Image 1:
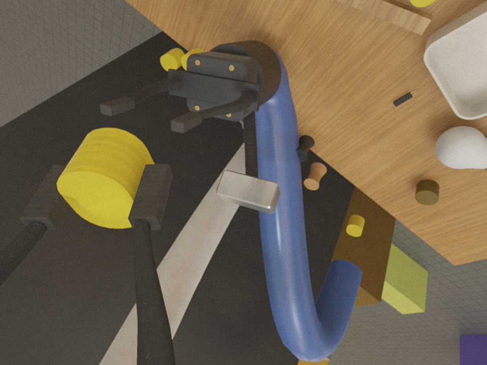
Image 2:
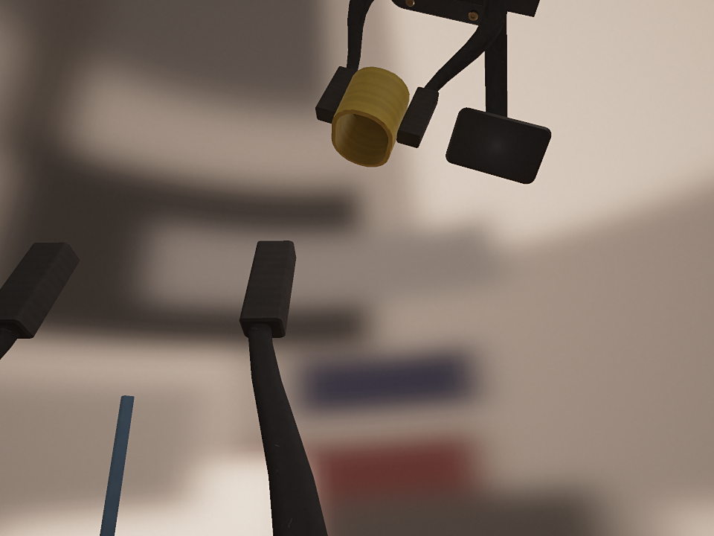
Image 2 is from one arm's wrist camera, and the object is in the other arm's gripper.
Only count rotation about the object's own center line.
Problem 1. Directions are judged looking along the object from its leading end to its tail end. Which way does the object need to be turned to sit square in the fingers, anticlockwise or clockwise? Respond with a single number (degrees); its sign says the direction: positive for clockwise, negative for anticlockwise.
-7
